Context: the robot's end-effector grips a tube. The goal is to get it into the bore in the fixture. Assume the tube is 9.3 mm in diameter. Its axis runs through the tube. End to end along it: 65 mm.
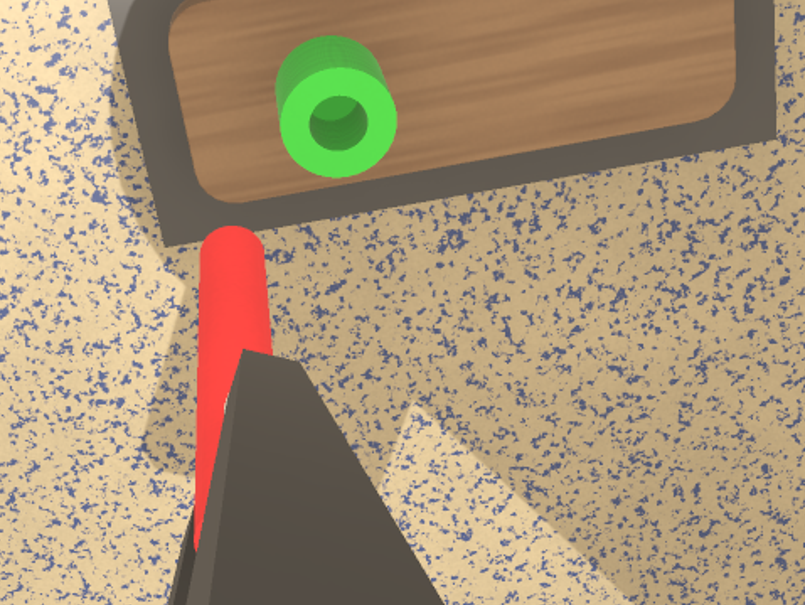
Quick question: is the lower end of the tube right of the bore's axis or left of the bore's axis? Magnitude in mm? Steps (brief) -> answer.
Tip at (232, 255), bore at (338, 123)
Gap along the axis ≈ 29.5 mm
Pushed straight in, it lands at (229, 177)
Its miss has a component of 115.3 px left
Scale that way ≈ 6.18 px/mm
Offset = 115.3 / 6.18 = 18.7 mm
Answer: Left, 18.7 mm

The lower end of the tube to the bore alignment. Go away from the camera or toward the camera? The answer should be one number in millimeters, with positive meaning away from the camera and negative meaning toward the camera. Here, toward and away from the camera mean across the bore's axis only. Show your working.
Tip at (232, 255), bore at (338, 123)
Gap along the axis ≈ 29.5 mm
Pushed straight in, it lands at (229, 177)
Its miss has a component of 37.6 px away from the camera
Scale that way ≈ 5.76 px/mm
Offset = 37.6 / 5.76 = 6.5 mm
Answer: -6.5
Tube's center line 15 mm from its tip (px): (233, 304)
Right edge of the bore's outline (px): (367, 119)
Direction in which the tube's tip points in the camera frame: [0.00, -0.41, 0.91]
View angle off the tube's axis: 26 degrees
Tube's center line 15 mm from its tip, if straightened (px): (233, 304)
